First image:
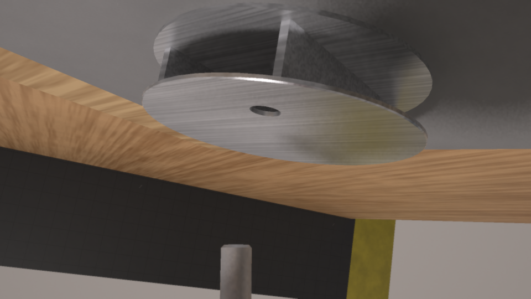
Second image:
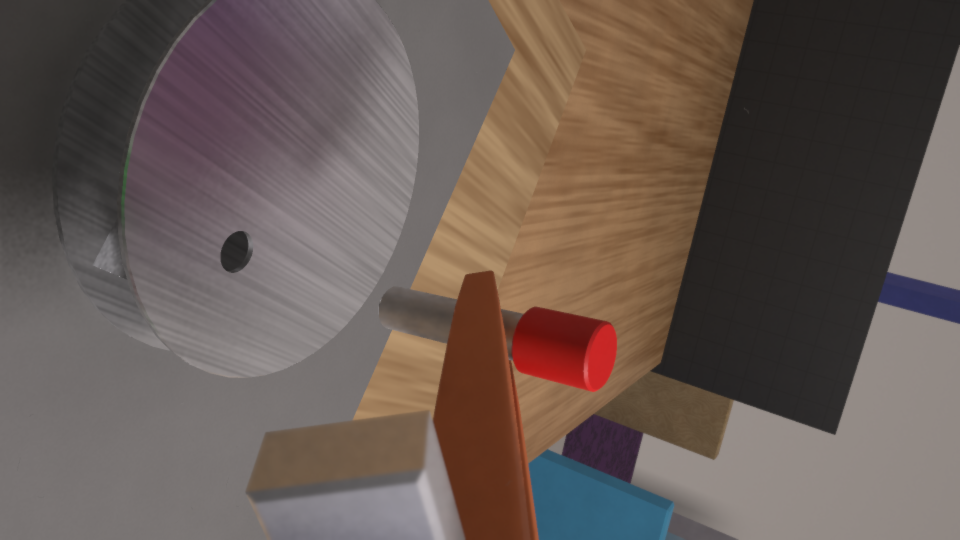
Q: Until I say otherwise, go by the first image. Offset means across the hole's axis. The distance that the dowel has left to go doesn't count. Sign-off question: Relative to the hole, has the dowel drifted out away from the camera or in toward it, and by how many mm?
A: Out away from the camera, 2.4 mm

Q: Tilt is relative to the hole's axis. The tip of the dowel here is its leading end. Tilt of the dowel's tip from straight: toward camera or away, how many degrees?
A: Away, 2°

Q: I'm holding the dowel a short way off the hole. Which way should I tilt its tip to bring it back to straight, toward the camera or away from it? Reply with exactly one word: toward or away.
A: toward

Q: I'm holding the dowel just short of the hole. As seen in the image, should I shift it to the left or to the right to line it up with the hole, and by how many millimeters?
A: To the right, 2.0 mm

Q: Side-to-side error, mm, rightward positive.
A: -2.0 mm

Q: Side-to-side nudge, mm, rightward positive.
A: 2.0 mm

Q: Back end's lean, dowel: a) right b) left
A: a
